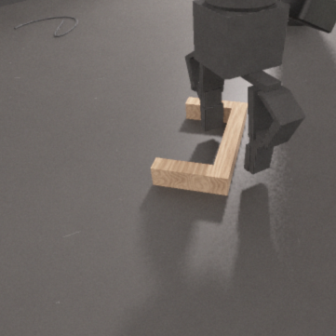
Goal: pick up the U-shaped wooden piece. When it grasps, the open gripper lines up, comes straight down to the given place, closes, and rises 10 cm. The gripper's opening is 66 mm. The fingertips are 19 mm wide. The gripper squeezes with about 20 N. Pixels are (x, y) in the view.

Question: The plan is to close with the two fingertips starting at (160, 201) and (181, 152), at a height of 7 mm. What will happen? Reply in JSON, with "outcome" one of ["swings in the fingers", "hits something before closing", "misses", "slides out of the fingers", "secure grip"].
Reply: {"outcome": "secure grip"}
